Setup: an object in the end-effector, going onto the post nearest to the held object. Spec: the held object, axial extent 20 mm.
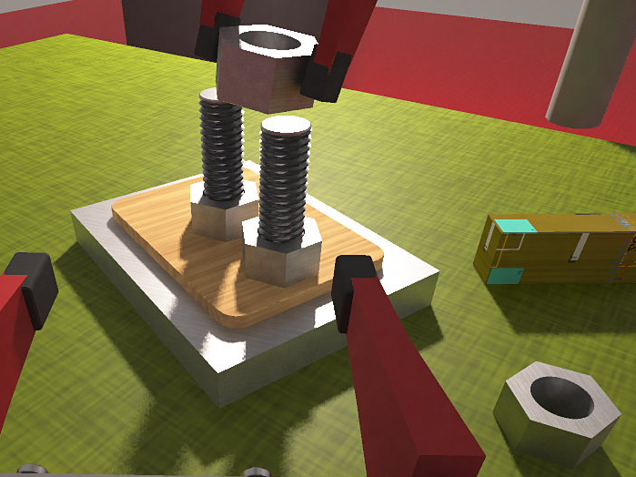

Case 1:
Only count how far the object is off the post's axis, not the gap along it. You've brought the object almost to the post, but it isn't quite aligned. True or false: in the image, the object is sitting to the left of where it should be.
True
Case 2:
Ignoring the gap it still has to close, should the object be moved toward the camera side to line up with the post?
No
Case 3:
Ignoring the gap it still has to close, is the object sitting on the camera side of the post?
Yes
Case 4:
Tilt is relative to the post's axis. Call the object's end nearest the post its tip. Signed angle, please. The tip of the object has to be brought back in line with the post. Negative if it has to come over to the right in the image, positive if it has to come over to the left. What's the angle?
-7°
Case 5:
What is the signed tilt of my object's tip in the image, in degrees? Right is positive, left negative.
-7°
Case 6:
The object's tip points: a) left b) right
a
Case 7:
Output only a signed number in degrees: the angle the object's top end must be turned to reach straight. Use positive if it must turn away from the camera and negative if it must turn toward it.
2
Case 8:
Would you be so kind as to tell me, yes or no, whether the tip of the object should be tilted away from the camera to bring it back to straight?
No
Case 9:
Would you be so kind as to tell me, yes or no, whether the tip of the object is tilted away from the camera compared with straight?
Yes
